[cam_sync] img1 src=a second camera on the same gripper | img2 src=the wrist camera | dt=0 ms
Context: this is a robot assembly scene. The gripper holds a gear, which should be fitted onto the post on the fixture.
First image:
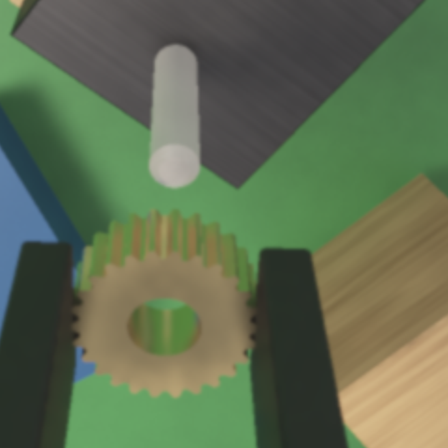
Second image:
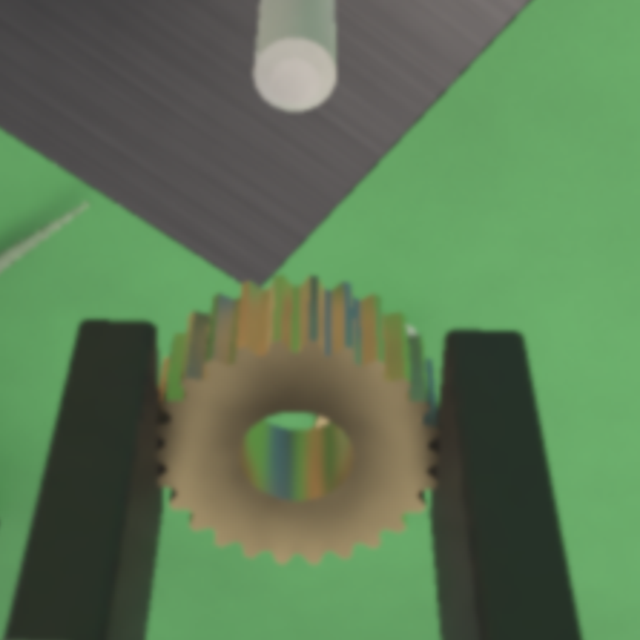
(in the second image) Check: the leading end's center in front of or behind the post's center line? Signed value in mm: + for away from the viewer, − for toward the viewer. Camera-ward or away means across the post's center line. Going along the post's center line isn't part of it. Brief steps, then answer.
The second image: leading end at (298, 387), post at (294, 82)
The first image: leading end at (165, 282), post at (174, 171)
Let g be the gap along the axis, d the offset away from the second image's camera, and s the offset to the right in the second image
s ≈ 1.3 mm
In the second image it looks 27.8 mm out along the axis: 0.46 g + 0.89 d - 0.01 s = 27.8
In the first image it looks 15.5 mm out along the axis: 0.53 g - 0.85 d - 0.02 s = 15.5
Solving: g = 43.4 mm, d = 8.8 mm
Answer: 8.8
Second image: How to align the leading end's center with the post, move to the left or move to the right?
left
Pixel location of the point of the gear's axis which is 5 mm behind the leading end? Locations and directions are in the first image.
(164, 305)
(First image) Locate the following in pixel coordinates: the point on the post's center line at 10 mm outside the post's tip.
(174, 201)
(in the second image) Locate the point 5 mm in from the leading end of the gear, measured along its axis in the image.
(297, 423)
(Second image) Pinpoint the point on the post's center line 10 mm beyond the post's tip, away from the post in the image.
(293, 124)
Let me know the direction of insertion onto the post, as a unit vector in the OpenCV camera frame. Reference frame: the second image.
[0.04, -0.49, 0.87]
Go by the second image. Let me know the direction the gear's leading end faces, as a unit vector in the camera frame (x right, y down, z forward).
[0.04, -0.49, 0.87]
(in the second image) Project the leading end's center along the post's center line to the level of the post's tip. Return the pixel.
(303, 150)
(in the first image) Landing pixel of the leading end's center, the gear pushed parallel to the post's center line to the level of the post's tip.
(168, 128)
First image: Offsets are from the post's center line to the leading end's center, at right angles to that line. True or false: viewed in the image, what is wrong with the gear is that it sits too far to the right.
False
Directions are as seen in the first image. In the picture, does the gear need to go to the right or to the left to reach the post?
It needs to go to the right.
